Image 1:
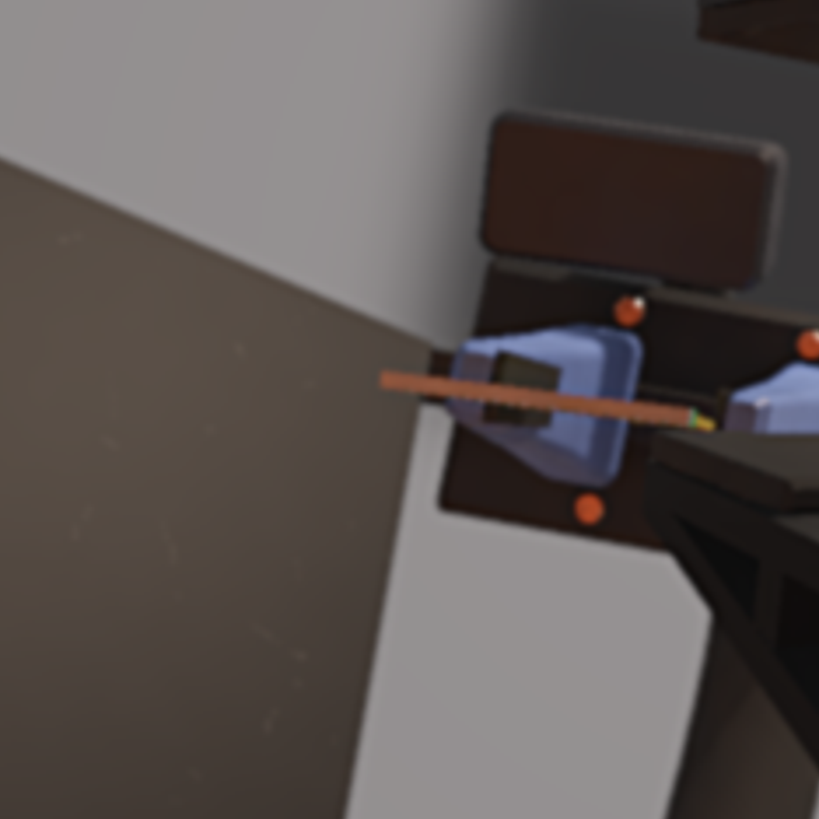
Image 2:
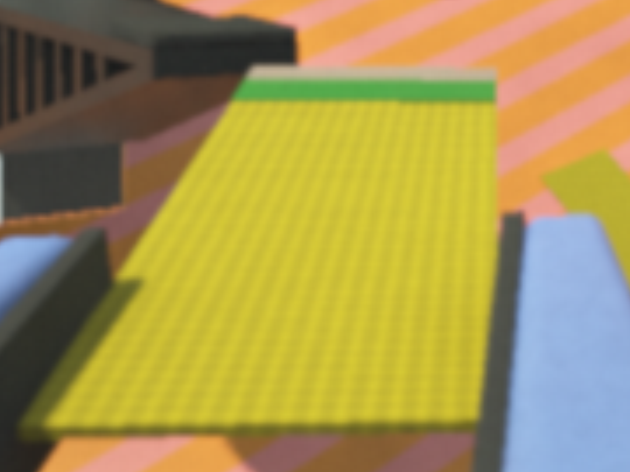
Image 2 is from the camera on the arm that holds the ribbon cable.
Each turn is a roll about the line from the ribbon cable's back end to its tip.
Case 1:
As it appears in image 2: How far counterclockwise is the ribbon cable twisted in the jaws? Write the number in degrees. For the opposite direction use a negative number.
-3
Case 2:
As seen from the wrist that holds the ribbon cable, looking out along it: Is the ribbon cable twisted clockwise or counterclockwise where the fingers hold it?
Clockwise
